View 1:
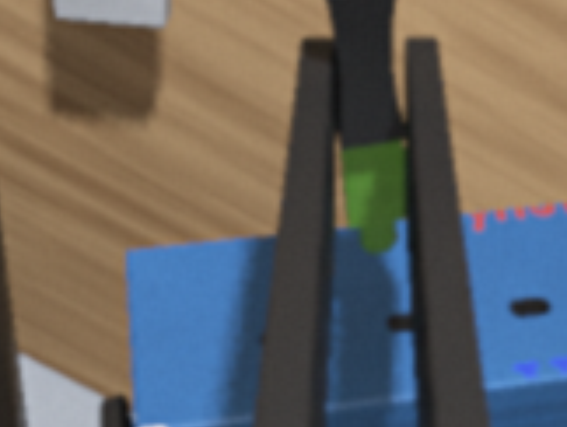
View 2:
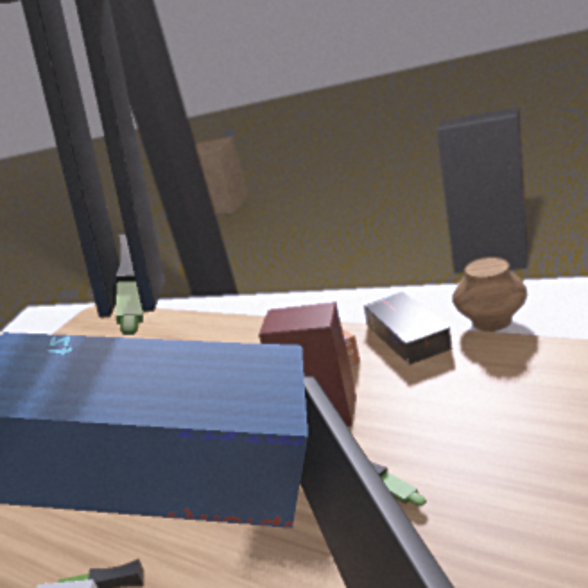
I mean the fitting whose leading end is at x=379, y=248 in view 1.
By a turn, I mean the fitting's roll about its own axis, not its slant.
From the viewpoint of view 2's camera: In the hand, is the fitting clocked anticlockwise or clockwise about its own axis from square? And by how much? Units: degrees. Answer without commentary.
clockwise, 9°
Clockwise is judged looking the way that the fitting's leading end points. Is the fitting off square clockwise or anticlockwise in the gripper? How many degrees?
anticlockwise, 9°
